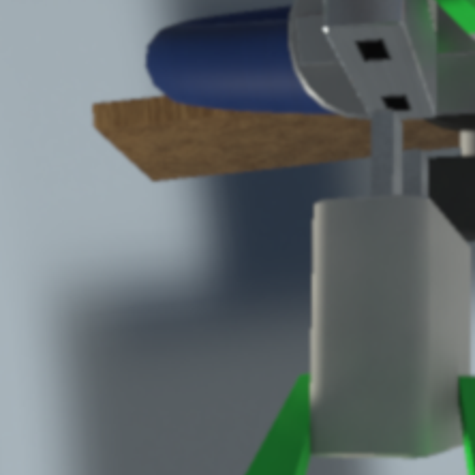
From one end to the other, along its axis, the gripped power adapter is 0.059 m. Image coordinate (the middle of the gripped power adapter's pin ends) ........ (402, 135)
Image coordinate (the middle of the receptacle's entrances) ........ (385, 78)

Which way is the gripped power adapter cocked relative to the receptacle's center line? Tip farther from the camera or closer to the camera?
closer

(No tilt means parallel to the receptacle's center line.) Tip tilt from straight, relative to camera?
4° toward the camera.
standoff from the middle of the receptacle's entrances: 12.0 mm

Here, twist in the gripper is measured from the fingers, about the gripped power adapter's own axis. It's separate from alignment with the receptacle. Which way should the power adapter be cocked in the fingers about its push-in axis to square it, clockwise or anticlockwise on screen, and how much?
clockwise, 14°

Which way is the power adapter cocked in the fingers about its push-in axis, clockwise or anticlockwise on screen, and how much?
anticlockwise, 14°
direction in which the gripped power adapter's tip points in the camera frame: [0.00, -0.99, 0.13]
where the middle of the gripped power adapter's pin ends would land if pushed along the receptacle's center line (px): (403, 77)

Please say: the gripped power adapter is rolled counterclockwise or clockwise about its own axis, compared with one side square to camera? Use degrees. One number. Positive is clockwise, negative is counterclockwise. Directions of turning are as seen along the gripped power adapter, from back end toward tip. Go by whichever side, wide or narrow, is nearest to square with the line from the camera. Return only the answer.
-14

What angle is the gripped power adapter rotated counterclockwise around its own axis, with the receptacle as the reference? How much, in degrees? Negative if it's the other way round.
3
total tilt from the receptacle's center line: 4°
